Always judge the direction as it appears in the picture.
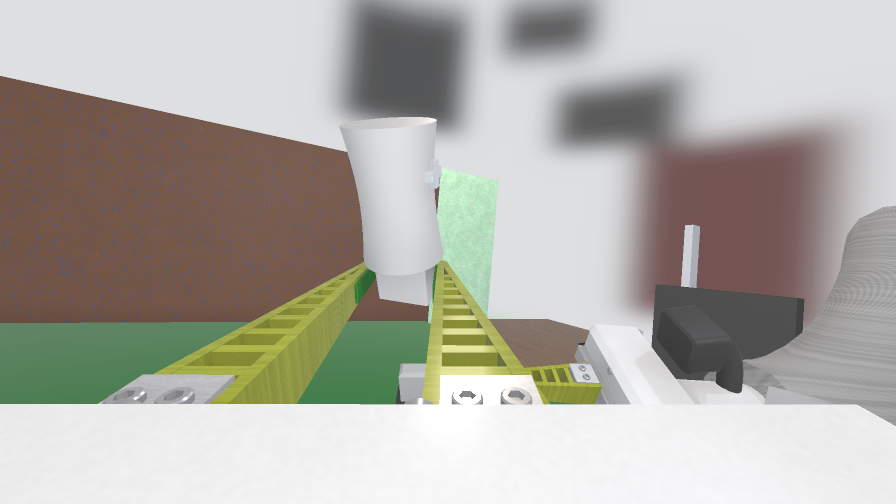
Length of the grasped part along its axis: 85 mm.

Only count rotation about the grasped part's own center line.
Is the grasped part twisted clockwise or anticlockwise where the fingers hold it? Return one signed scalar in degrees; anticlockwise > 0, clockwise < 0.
-18
